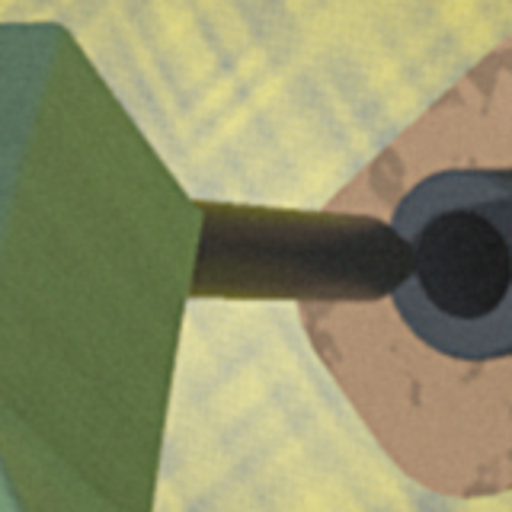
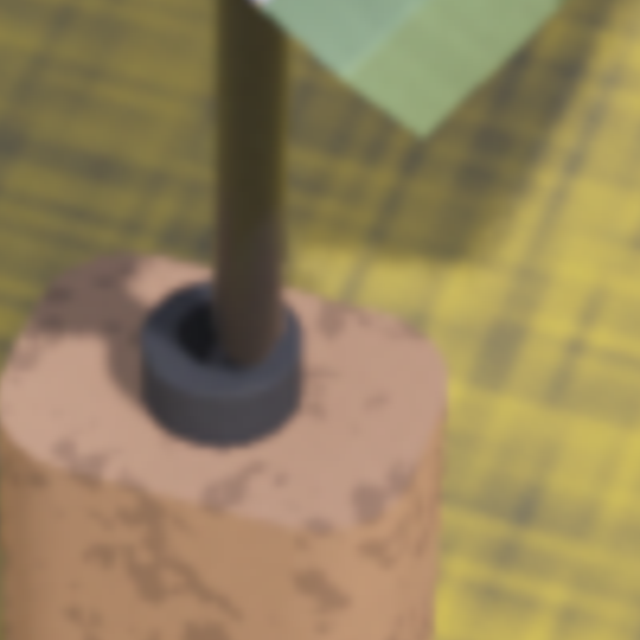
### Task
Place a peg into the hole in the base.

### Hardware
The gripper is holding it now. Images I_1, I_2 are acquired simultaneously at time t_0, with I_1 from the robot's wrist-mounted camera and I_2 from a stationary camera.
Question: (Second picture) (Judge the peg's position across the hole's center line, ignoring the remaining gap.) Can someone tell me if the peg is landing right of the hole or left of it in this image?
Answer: It's landing right of it.

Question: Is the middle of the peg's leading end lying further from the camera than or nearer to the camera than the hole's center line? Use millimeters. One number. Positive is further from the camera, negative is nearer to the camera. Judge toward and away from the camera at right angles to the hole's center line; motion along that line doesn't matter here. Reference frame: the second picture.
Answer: -3.2

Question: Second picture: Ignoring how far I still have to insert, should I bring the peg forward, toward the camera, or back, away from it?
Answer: I should bring it back.

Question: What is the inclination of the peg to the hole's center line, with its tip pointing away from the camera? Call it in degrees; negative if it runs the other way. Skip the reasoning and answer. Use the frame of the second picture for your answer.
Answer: 5

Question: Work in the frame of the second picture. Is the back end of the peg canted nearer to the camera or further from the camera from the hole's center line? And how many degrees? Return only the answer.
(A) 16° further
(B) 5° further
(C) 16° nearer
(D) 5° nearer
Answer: D
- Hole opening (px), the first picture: [463, 265]
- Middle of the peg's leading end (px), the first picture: [396, 259]
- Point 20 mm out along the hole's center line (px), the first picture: [281, 276]
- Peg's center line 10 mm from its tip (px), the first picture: [298, 255]
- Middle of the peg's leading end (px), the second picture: [248, 351]
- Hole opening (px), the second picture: [222, 333]
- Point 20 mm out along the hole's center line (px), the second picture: [224, 136]
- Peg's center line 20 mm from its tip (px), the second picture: [251, 170]
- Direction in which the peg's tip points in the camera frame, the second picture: [0.01, 0.59, 0.81]
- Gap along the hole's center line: 1.7 mm
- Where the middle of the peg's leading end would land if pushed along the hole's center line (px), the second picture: [247, 367]
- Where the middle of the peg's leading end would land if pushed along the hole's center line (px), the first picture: [409, 259]

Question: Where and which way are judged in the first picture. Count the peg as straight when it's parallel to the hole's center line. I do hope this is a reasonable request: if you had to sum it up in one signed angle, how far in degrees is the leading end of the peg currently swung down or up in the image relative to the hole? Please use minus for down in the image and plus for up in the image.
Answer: -3°

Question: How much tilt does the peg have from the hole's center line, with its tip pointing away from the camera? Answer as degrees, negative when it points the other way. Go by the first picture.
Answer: -4

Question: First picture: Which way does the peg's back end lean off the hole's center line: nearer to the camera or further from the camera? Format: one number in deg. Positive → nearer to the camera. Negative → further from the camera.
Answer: -4
